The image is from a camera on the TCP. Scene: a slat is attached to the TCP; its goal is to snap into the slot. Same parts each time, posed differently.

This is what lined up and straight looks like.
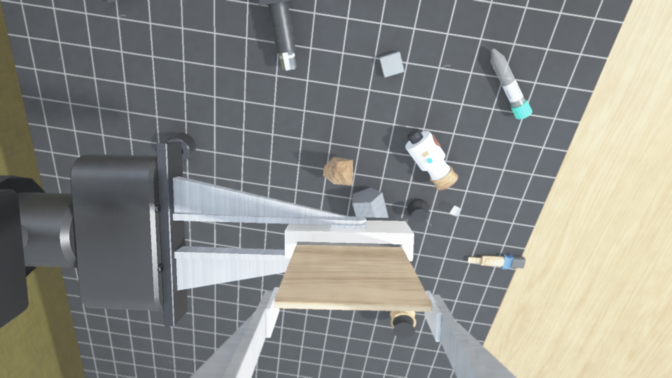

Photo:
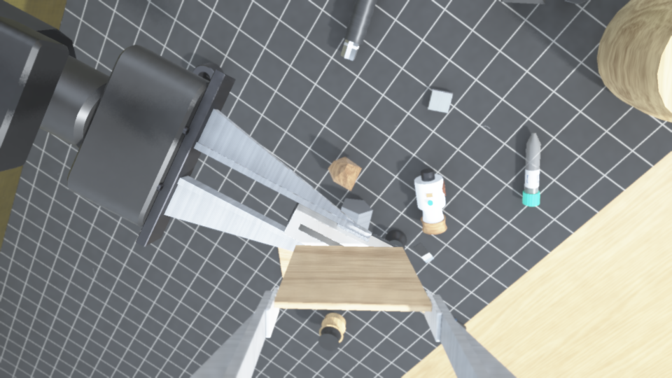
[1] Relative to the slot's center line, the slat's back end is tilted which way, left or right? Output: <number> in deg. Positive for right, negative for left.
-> 0

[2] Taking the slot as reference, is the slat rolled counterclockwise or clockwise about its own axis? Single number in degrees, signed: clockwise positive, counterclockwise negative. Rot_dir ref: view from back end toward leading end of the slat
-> -27

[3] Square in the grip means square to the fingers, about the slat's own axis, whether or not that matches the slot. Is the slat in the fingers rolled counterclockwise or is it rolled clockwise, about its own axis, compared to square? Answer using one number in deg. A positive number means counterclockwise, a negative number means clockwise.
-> 0
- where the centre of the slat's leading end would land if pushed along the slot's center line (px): [349, 246]

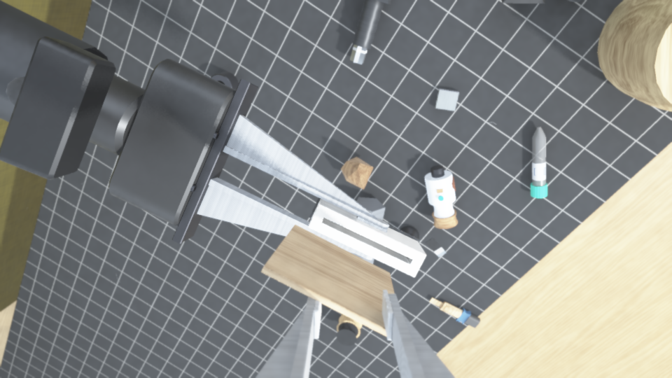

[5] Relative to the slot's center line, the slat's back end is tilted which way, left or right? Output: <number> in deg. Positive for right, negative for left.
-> -2

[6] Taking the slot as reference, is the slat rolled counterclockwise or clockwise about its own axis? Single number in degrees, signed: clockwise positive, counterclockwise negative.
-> 2

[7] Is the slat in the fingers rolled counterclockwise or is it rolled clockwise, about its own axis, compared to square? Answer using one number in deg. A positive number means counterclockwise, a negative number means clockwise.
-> -26
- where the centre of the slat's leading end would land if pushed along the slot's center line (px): [341, 239]

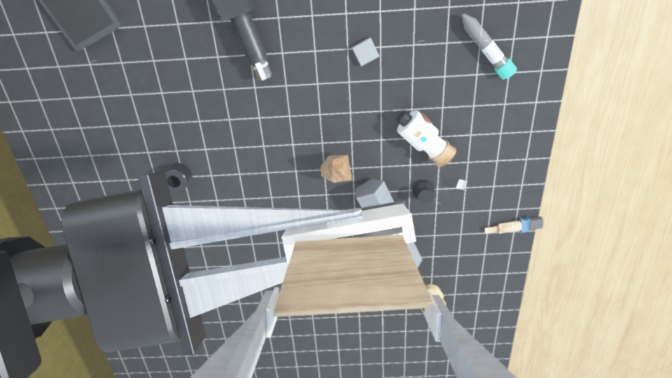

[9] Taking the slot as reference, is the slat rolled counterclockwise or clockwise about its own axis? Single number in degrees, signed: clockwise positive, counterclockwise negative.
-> 7

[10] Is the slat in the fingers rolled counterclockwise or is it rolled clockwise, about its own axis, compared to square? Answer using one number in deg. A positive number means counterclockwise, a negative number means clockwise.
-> 5
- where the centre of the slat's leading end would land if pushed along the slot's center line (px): [348, 239]

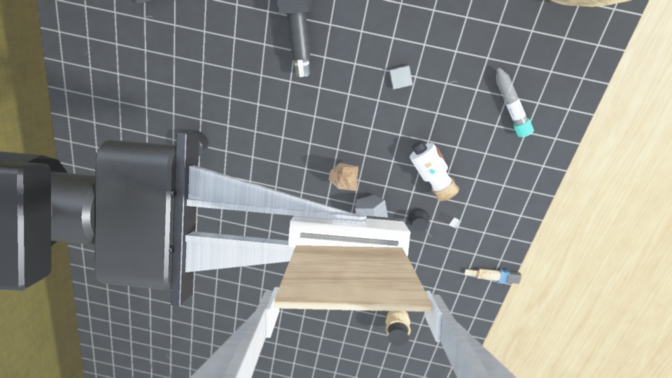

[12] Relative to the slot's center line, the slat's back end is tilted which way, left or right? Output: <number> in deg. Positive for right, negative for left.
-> 1

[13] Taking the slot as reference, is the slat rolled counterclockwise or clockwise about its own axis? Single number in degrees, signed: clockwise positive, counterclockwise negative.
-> -3

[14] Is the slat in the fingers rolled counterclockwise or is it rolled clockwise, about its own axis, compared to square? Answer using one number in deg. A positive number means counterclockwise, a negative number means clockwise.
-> 0
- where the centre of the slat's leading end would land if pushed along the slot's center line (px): [349, 239]

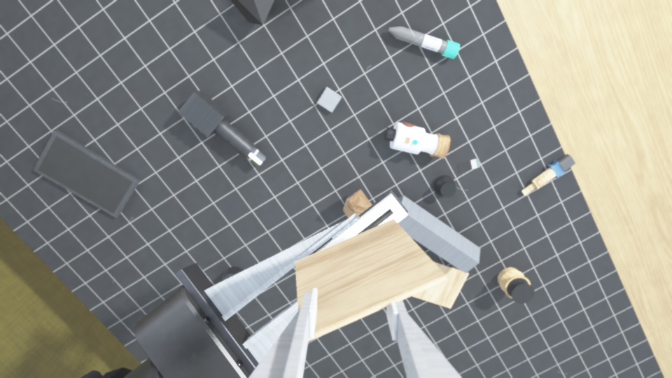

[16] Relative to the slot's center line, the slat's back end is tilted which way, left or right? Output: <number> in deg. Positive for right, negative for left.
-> 14

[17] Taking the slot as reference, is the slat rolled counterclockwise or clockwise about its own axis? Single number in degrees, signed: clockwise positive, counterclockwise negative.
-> 16

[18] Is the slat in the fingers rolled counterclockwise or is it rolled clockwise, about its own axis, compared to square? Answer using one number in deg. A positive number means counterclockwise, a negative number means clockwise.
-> 23
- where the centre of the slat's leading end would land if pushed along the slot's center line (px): [349, 235]

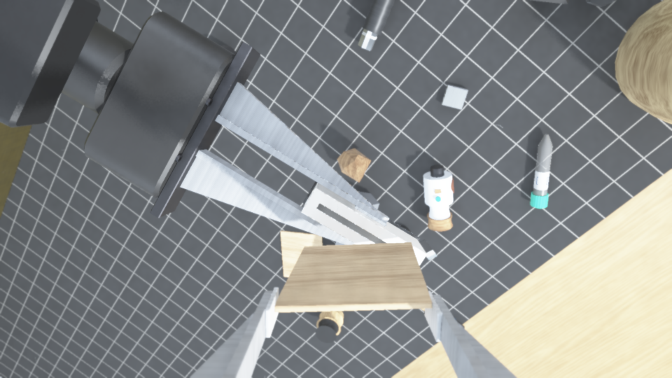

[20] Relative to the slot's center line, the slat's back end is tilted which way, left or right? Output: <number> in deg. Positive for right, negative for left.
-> -4

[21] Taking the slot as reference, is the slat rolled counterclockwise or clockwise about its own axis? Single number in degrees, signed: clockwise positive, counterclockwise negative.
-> -35

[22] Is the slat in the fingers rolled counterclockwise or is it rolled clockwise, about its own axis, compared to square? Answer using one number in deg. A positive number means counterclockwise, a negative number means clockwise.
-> 5
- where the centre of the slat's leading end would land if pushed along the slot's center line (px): [357, 245]

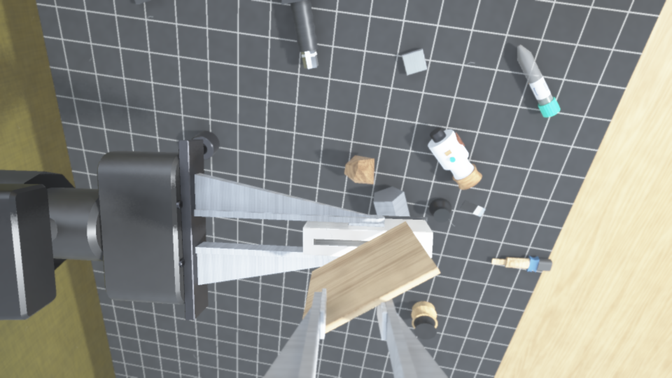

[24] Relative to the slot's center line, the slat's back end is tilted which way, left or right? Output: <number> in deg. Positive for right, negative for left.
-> 3

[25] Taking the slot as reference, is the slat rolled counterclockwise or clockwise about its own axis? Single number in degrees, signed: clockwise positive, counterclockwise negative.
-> -31

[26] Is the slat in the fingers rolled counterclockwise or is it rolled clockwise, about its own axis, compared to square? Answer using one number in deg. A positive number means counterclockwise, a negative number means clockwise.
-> 31
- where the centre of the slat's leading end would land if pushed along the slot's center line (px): [359, 246]
